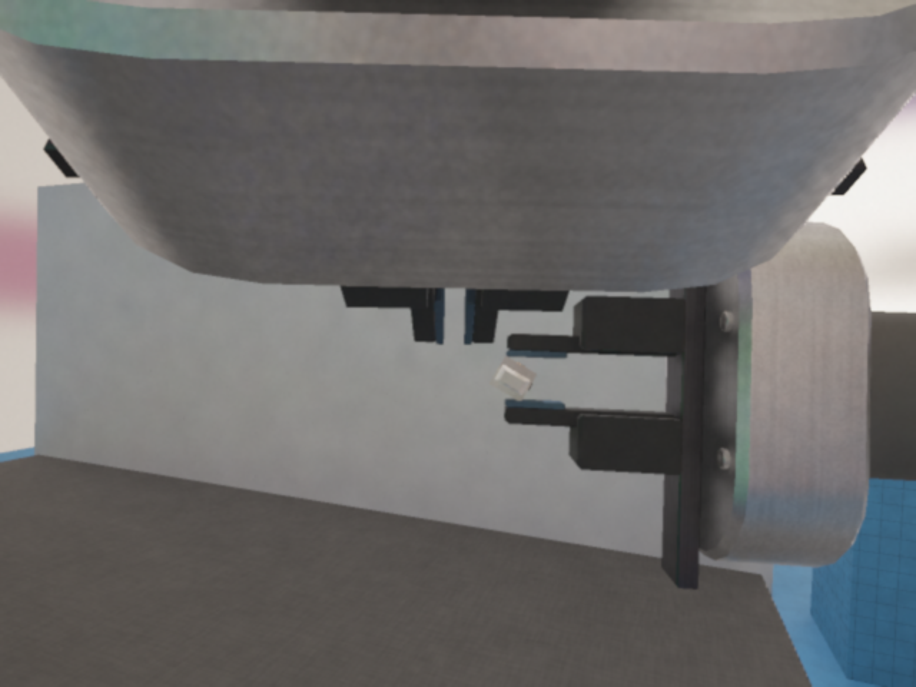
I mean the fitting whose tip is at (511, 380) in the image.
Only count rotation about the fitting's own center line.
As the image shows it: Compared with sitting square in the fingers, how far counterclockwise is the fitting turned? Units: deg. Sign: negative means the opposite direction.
-28
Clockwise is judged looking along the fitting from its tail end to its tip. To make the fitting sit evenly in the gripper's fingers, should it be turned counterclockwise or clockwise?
clockwise
